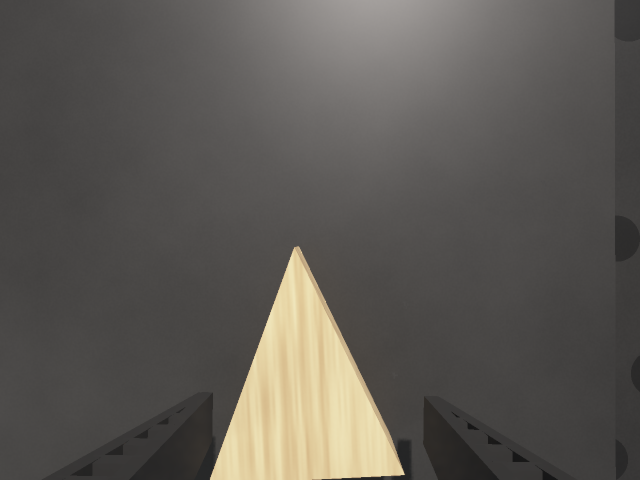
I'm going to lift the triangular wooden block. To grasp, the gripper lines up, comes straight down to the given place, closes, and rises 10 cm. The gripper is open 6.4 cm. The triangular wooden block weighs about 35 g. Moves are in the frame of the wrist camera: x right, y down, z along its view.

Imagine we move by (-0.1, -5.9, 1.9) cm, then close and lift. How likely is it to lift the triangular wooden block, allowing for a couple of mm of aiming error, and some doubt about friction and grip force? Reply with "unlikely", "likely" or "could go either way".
could go either way
